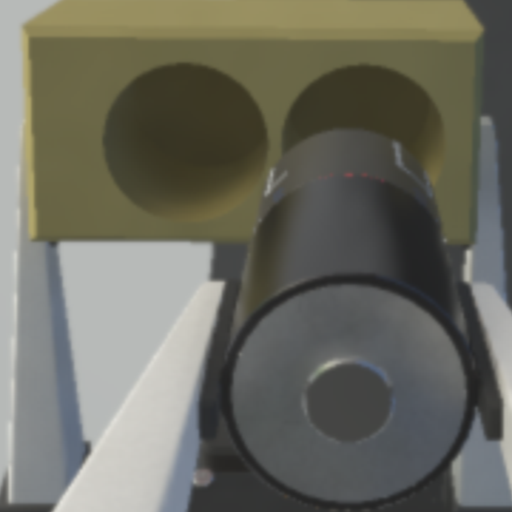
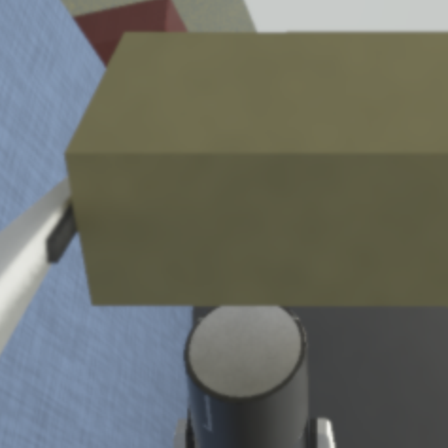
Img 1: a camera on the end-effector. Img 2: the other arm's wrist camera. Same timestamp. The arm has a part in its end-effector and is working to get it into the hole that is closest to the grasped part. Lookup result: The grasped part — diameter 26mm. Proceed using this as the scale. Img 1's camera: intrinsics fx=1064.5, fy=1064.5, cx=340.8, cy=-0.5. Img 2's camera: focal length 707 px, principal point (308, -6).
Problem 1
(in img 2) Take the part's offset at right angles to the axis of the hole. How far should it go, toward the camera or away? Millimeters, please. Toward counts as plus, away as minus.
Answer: -1.7 mm
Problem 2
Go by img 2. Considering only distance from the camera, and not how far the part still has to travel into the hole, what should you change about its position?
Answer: Move it farther from the camera
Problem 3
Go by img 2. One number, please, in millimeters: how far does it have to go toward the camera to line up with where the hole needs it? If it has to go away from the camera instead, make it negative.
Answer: -1.7 mm
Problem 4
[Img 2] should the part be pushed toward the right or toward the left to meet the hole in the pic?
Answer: toward the left
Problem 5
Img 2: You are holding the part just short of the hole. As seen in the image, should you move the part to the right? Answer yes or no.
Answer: No
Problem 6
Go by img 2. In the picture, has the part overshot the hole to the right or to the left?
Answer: It has overshot to the right.
